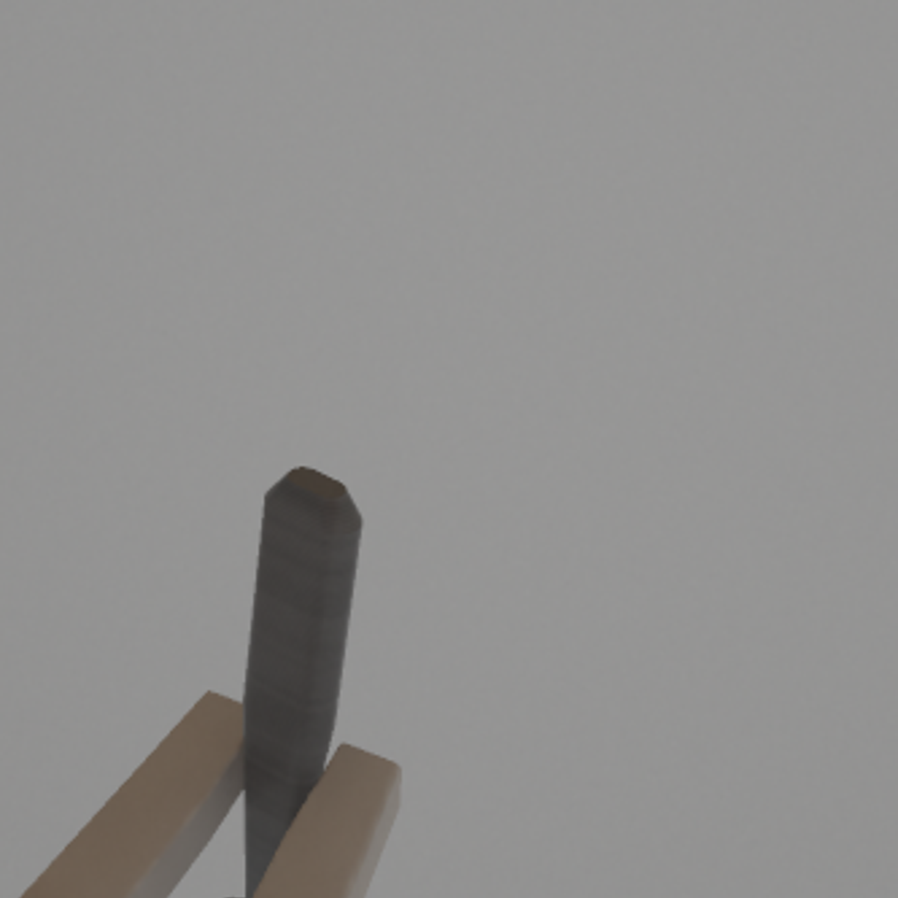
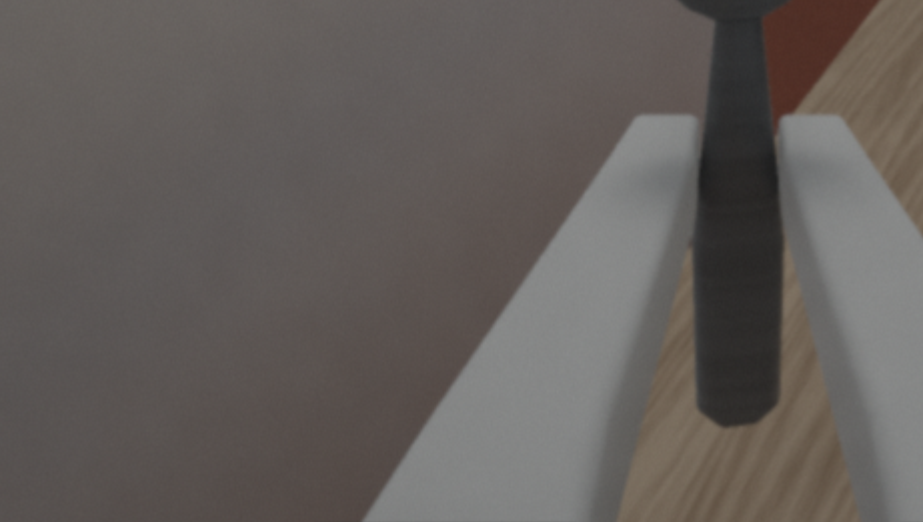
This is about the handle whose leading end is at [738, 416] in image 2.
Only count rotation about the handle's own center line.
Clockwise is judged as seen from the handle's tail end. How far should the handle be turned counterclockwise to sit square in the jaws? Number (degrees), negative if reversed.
-9.8

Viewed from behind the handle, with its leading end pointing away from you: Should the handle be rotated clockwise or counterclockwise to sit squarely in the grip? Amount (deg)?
Clockwise, 9.8°

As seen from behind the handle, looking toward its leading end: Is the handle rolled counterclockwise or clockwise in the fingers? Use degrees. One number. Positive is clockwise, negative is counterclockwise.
-9.8

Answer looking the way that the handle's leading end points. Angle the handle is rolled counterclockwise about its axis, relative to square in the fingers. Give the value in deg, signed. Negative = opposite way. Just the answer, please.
9.8
